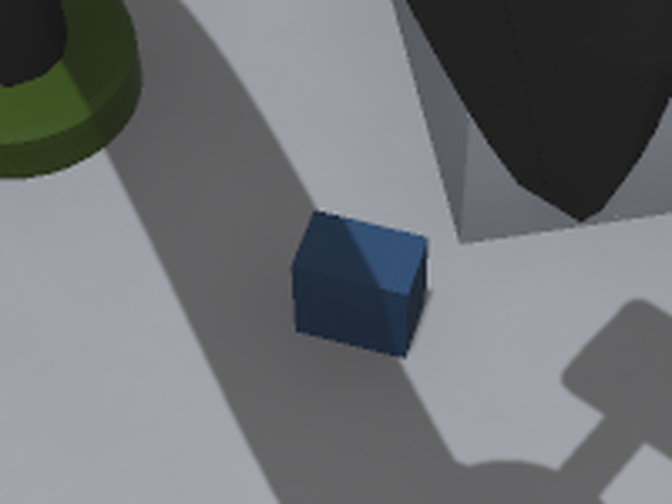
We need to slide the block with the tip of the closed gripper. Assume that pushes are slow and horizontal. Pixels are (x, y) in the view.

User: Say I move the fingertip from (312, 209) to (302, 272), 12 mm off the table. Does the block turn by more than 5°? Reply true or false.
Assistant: true
